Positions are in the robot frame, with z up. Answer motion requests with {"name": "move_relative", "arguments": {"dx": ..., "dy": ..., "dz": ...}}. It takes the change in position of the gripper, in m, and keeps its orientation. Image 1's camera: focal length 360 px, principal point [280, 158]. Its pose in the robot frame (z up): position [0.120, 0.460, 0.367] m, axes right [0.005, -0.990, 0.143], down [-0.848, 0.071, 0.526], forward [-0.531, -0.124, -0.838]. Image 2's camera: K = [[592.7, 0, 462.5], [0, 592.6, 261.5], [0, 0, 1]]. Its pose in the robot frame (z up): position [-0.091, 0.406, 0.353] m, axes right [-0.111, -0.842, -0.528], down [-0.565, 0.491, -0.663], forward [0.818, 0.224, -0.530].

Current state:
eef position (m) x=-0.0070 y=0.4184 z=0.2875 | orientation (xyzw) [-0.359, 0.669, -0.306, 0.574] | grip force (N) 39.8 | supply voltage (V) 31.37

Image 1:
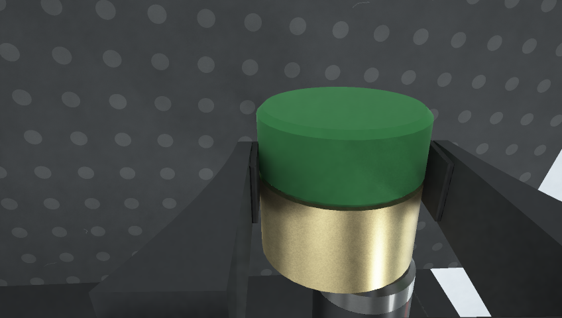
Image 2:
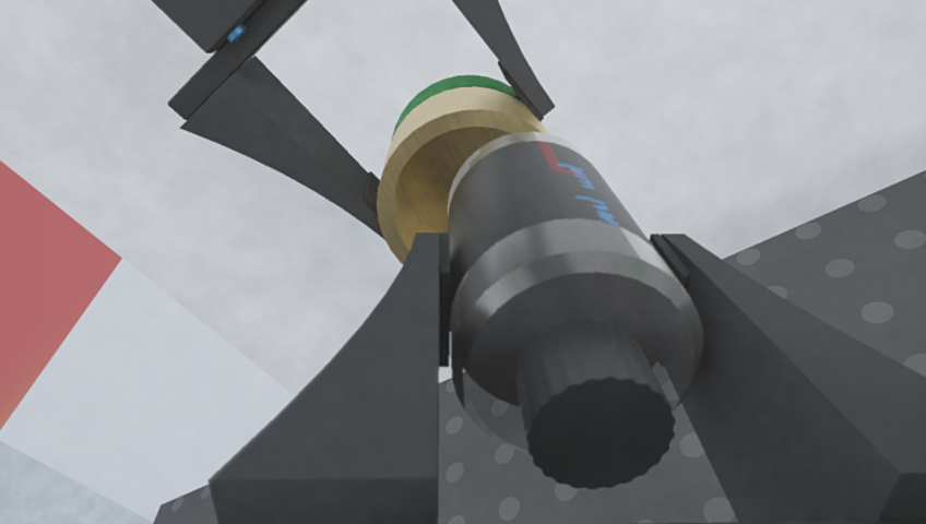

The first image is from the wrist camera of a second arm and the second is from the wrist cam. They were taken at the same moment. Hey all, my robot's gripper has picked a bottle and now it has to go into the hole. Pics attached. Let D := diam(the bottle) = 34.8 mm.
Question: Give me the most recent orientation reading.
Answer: [-0.359, 0.669, -0.306, 0.574]

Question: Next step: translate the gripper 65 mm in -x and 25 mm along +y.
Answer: {"name": "move_relative", "arguments": {"dx": -0.0650, "dy": 0.0250, "dz": 0.0000}}

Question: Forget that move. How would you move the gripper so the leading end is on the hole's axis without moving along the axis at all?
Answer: {"name": "move_relative", "arguments": {"dx": 0.0003, "dy": 0.0112, "dz": 0.0019}}
